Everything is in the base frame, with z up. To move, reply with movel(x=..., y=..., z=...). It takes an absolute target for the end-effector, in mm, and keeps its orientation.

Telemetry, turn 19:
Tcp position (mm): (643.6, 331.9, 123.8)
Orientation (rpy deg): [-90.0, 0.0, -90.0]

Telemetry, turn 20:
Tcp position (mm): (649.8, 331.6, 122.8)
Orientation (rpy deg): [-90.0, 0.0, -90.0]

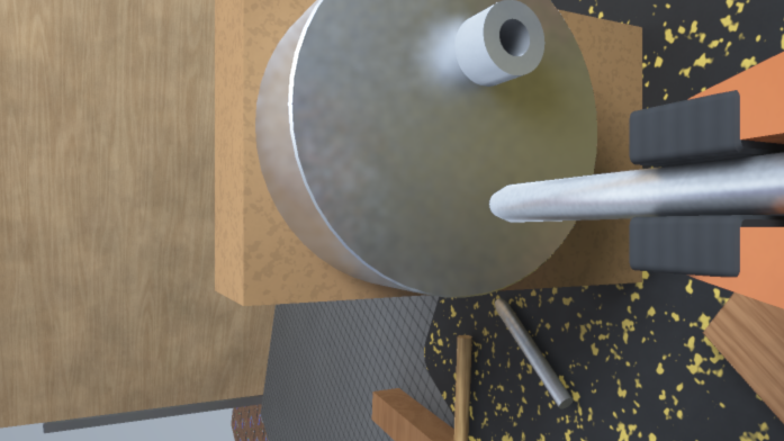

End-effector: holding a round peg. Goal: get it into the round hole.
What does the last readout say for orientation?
[-90.0, 0.0, -90.0]
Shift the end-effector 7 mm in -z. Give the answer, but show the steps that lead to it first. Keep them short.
Now at (649.8, 331.6, 122.8)
Move by (0.0, 0.0, -7.0)
x: 649.8 + 0.0 = 649.8
y: 331.6 + 0.0 = 331.6
z: 122.8 - 7.0 = 115.8
=> movel(x=649.8, y=331.6, z=115.8)
